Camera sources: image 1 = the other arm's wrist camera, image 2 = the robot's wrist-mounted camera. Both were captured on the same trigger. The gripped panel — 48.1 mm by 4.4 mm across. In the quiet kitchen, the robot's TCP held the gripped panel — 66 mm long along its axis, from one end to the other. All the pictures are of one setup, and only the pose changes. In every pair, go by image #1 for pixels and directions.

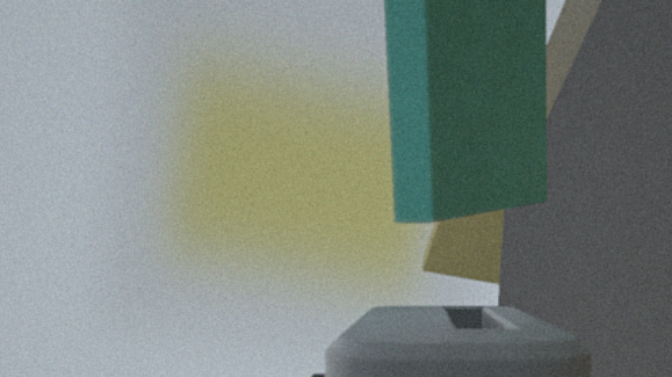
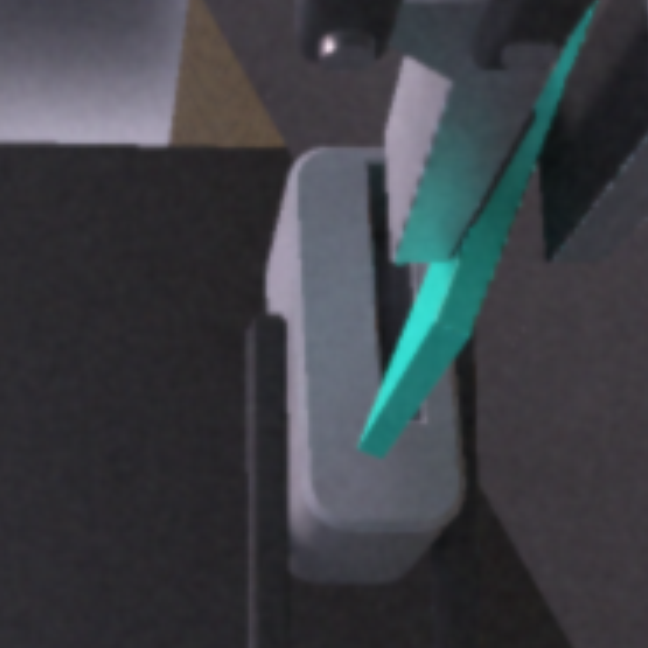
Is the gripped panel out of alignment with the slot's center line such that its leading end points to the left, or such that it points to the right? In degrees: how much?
right, 2°
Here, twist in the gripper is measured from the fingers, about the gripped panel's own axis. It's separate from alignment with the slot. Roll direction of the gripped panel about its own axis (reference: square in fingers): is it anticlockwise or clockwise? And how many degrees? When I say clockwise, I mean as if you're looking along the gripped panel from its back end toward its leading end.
clockwise, 23°
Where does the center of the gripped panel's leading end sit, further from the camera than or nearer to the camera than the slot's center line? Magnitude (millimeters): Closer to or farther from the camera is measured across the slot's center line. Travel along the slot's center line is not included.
nearer, 13.4 mm
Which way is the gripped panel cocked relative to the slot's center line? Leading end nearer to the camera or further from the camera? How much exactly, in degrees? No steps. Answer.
further, 6°

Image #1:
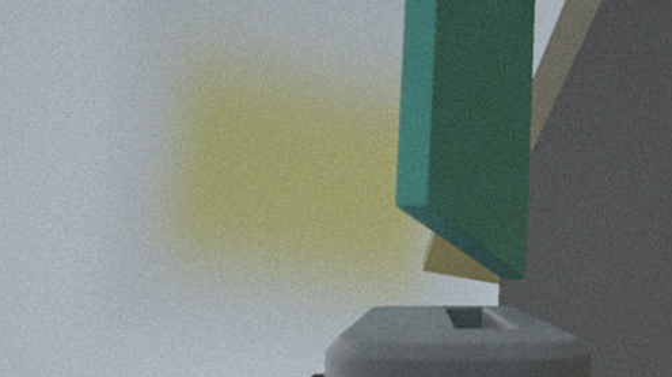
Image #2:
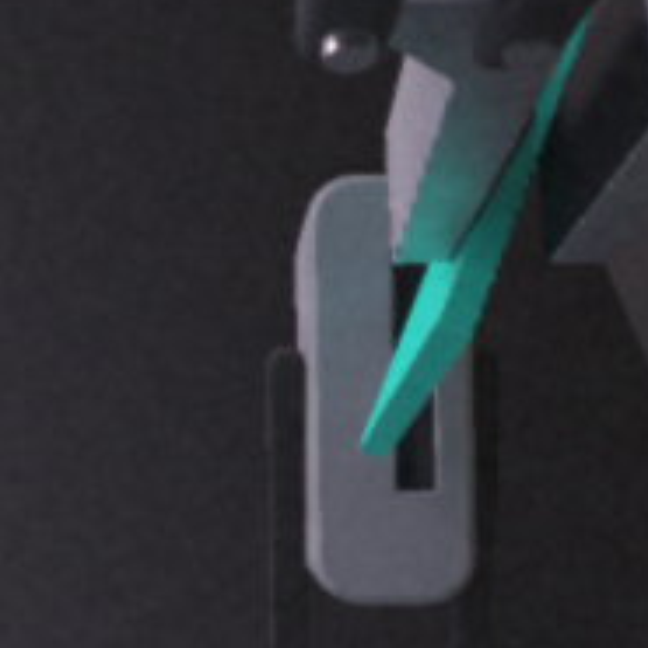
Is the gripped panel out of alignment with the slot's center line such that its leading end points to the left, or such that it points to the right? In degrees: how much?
left, 2°
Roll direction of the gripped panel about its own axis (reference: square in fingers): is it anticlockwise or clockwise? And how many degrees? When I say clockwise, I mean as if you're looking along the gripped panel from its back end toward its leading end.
clockwise, 22°
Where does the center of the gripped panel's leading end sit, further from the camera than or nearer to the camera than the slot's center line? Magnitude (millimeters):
further, 2.5 mm
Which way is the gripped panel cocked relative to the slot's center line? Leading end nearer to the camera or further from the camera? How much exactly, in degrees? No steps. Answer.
nearer, 12°
